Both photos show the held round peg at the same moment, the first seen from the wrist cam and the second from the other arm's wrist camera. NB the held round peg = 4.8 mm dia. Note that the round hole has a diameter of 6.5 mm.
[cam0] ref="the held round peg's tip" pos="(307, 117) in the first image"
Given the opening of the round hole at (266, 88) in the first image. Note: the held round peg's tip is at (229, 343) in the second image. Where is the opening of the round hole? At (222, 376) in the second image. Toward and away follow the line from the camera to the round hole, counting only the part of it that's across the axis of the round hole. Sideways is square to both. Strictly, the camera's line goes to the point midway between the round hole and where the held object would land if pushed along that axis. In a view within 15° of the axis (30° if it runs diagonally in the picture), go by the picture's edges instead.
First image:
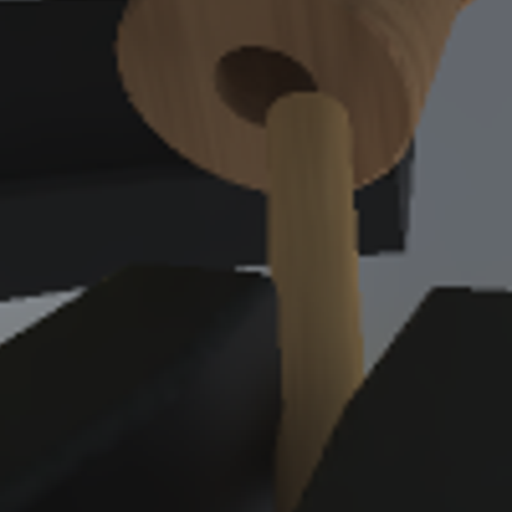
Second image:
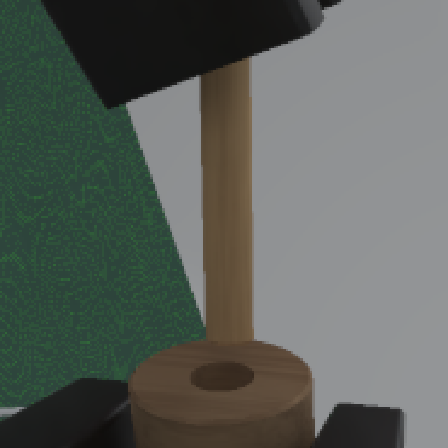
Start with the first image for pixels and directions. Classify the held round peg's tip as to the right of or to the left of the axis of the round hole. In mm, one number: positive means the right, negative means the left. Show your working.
Tip at (307, 117), round hole at (266, 88)
Gap along the axis ≈ 2.3 mm
Pushed straight in, it lands at (317, 94)
Its miss has a component of 49.0 px to the right
Scale that way ≈ 17.11 px/mm
Offset = 49.0 / 17.11 = 2.9 mm
Answer: 2.9

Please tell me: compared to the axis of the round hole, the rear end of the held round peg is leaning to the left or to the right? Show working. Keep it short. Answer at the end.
Tip at (307, 117)
20 mm back along its center line: (316, 336)
If it were straight, that would be at (215, 344)
The difference has a component of 89.8 px to the right
At about 18.97 px/mm, that's 89.8 / 18.97 = 4.7 mm
Its rear end leans asin(4.7 / 20) = 14° that way, so its tip points to the left
Answer: right

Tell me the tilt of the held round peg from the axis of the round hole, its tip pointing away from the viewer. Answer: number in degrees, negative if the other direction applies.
8
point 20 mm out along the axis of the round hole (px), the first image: (170, 309)
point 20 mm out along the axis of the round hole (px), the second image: (208, 187)
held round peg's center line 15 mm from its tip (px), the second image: (227, 196)
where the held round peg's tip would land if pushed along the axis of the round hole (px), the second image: (231, 362)

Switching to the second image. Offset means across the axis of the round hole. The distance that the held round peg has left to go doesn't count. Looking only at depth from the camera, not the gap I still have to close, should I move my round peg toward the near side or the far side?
Toward the near side.

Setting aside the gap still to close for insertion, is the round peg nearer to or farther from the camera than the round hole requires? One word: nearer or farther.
farther
